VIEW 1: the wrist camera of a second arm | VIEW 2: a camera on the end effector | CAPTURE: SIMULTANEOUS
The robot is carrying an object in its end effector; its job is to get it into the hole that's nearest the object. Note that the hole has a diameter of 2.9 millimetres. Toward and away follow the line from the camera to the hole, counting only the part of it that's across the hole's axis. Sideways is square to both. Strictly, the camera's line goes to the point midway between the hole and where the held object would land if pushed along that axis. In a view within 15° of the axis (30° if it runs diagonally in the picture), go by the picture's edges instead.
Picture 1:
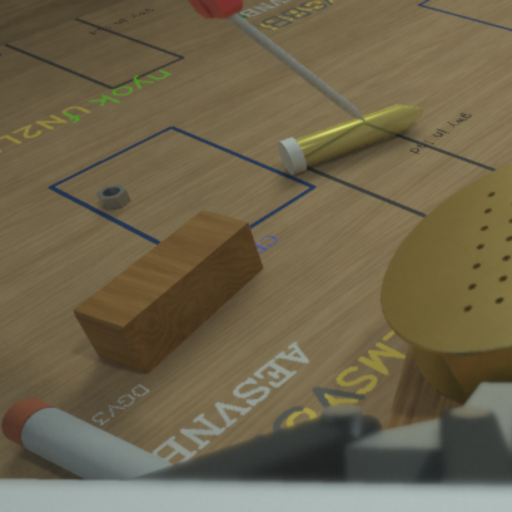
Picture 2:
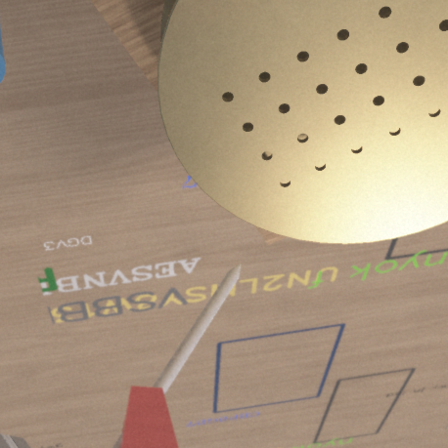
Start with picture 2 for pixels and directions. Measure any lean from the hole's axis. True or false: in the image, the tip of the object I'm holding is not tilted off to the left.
True
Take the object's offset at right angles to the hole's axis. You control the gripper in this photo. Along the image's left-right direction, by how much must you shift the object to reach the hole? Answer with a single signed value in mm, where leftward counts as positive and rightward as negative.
+0.7 mm
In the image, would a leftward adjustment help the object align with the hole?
Yes
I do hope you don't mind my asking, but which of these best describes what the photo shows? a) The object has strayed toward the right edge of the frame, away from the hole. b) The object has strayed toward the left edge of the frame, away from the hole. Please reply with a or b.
a
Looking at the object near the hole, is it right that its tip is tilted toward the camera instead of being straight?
No
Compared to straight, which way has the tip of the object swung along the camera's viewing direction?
Away from the camera
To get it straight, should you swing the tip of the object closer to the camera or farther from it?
closer
